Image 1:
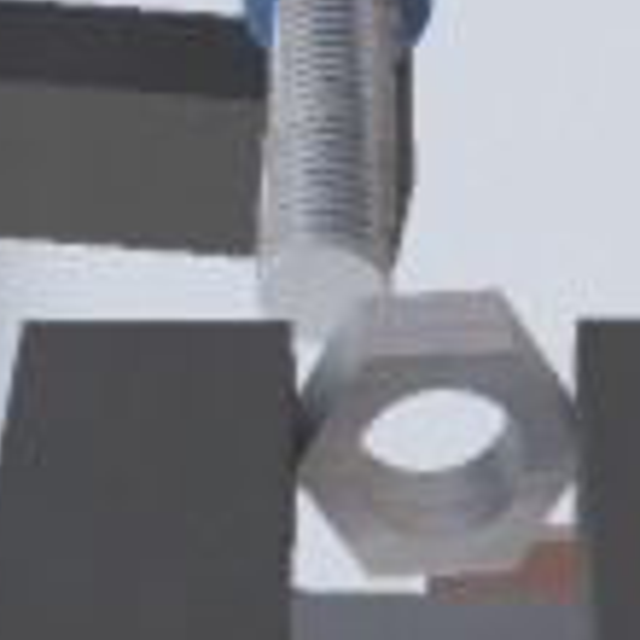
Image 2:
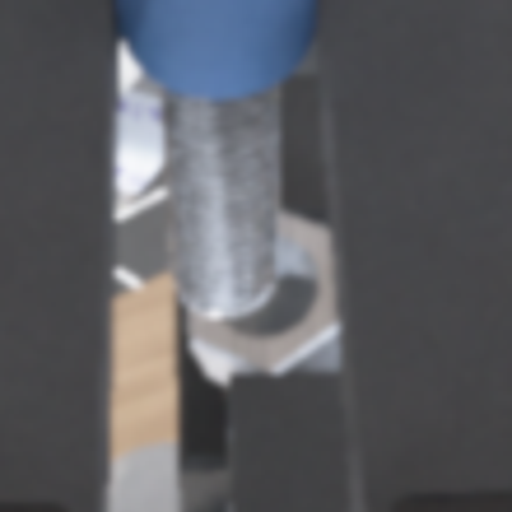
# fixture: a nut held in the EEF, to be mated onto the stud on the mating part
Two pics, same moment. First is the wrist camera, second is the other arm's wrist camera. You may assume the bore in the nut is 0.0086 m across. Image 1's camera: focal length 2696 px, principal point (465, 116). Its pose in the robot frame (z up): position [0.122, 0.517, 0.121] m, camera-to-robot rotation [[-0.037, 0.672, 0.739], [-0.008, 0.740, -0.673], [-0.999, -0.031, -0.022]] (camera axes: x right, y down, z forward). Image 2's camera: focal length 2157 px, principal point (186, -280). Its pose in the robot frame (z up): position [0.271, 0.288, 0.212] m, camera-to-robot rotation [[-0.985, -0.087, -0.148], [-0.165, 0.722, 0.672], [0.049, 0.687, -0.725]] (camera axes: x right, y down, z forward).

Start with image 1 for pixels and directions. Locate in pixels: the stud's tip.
(323, 296)
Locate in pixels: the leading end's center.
(429, 399)
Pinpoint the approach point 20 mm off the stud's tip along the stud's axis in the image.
(311, 554)
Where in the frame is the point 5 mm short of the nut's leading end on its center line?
(437, 447)
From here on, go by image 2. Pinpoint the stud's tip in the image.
(224, 271)
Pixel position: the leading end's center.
(266, 286)
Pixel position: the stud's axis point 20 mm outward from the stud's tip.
(227, 407)
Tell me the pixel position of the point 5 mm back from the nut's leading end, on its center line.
(280, 313)
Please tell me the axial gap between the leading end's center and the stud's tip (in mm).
12.1 mm
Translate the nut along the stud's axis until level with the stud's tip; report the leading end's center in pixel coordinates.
(266, 200)
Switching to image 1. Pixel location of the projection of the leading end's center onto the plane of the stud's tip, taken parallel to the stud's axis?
(428, 250)
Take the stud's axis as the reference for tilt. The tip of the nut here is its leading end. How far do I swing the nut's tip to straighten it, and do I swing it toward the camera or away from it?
13°, toward the camera
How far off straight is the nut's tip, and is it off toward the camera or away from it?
13°, away from the camera
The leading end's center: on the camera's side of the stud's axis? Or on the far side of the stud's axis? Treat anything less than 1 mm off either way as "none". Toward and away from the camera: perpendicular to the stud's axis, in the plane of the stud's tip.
camera's side
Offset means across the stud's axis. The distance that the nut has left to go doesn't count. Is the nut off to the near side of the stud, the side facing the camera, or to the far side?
near
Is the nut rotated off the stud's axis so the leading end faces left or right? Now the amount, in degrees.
left, 5 degrees
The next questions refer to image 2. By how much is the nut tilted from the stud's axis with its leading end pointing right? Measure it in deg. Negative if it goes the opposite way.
-13
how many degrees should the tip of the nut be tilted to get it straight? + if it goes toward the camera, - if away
-5°
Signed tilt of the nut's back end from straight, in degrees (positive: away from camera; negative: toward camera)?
+5°
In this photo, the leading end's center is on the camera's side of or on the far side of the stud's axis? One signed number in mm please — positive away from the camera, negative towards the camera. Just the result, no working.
6.1
